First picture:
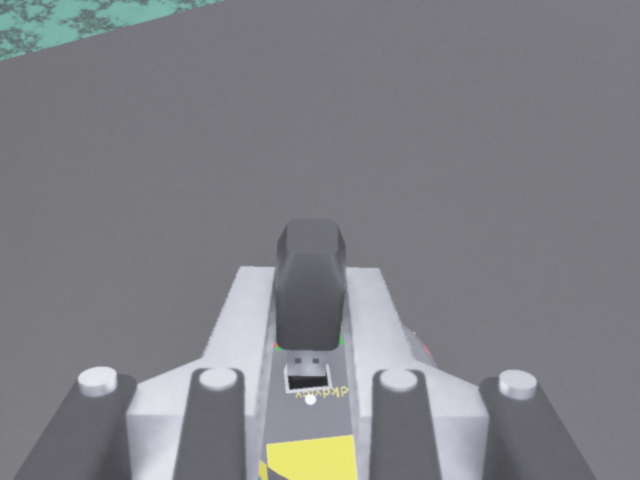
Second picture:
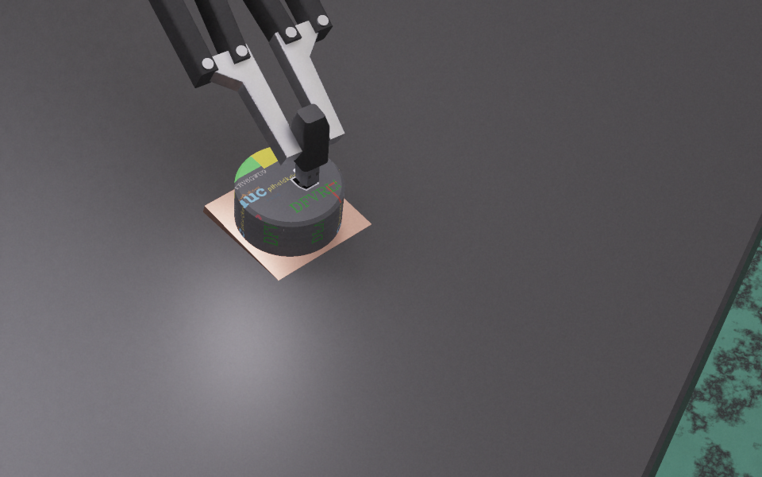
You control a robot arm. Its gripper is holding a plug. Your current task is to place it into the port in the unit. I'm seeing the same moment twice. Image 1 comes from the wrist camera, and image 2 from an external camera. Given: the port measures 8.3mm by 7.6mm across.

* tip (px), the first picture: (306, 361)
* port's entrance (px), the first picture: (306, 372)
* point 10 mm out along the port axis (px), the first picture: (307, 345)
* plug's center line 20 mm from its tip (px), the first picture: (309, 301)
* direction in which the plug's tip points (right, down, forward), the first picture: [-0.04, 0.69, 0.72]
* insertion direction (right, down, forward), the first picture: [-0.02, 0.69, 0.72]
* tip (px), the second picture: (308, 178)
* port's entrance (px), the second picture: (305, 180)
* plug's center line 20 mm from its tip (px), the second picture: (309, 145)
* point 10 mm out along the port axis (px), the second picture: (307, 163)
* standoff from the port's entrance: 2.2 mm
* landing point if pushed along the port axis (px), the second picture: (307, 182)
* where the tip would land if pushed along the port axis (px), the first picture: (306, 367)
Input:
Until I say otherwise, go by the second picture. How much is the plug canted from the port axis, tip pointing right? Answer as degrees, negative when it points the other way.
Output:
1
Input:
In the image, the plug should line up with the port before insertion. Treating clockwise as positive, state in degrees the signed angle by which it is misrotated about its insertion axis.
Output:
+7°
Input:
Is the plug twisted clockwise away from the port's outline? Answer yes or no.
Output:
Yes
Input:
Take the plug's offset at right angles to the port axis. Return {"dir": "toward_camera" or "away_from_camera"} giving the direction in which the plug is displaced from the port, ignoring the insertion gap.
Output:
{"dir": "toward_camera"}
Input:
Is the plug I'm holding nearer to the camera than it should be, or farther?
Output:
It's nearer than it should be.
